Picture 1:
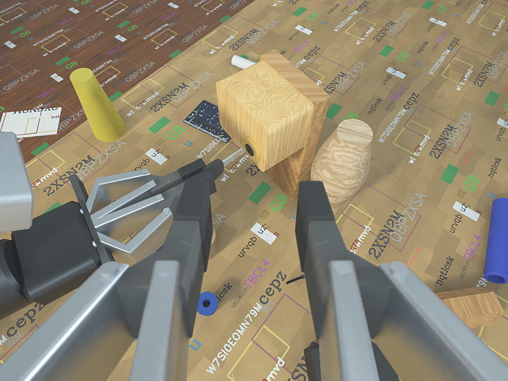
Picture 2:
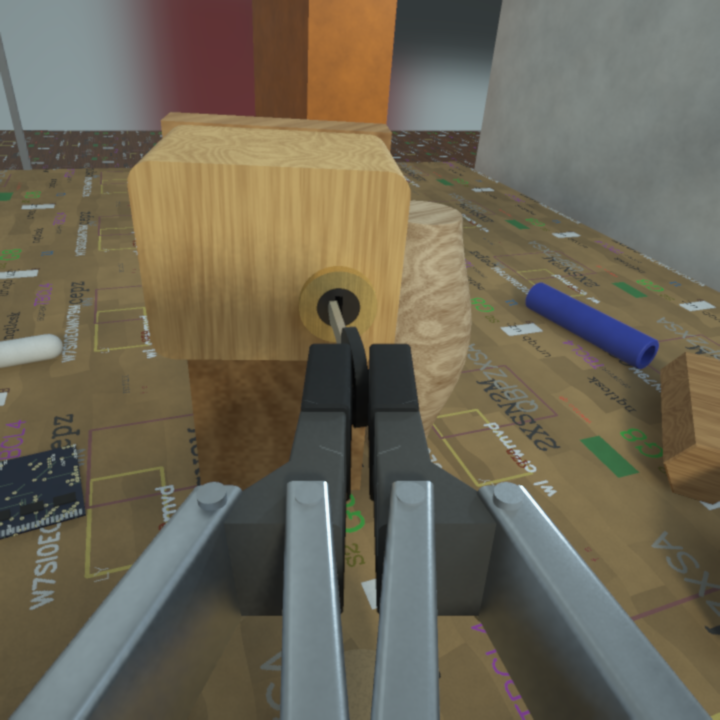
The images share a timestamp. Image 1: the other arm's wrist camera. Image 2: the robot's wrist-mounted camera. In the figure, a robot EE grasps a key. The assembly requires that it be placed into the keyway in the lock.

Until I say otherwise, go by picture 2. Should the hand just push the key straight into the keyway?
Not yet. Swing the key's rear end 5.7° left, pivoting on its tip. Twist it 3.8° clockwise, as seen from its rear end. Shift the key 2.0 mm right and 2.0 mm to the far side. Then guide it straight in.
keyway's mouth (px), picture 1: (249,150)
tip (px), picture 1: (244,149)
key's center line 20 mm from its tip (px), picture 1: (228,160)
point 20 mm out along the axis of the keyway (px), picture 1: (232,160)
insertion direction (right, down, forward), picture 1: [0.80, -0.51, 0.32]
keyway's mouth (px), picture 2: (338,308)
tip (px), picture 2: (331,308)
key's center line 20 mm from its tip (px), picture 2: (342,340)
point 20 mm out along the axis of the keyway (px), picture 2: (342,340)
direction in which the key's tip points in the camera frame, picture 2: [-0.18, -0.51, 0.84]
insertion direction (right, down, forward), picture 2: [-0.09, -0.53, 0.84]
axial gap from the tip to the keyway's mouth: 3.9 mm
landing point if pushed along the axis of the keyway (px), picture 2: (331,302)
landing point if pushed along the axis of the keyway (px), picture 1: (248,147)
